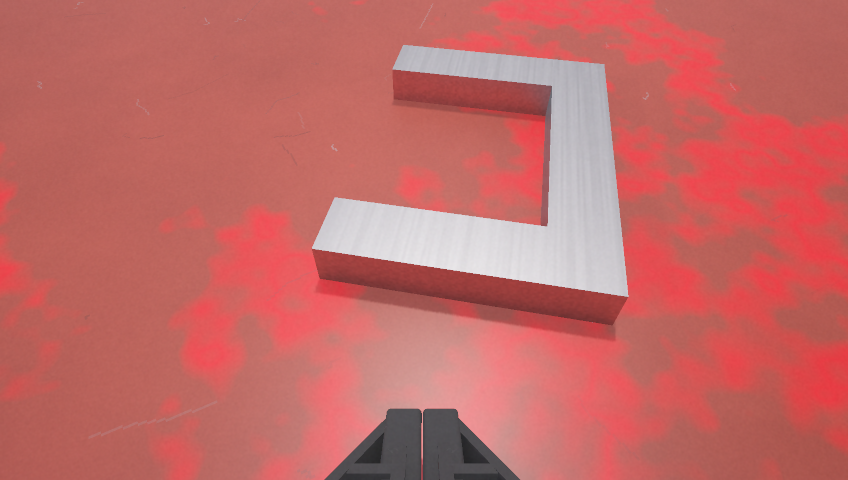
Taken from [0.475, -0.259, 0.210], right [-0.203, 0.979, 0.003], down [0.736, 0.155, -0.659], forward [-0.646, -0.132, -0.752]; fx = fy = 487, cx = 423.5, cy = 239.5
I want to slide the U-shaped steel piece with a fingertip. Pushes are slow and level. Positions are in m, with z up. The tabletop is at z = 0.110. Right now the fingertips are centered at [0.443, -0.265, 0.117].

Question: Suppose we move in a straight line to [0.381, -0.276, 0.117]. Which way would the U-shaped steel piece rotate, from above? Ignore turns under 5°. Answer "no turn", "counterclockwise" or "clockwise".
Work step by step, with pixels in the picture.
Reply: The push goes from [422, 439] to [432, 204].
In the picture, it goes mostly up.
The center of mass is at [512, 157].
The push's line passes left of the center of mass.
Pushing up, left of the center of mass, turns it clockwise.
Answer: clockwise
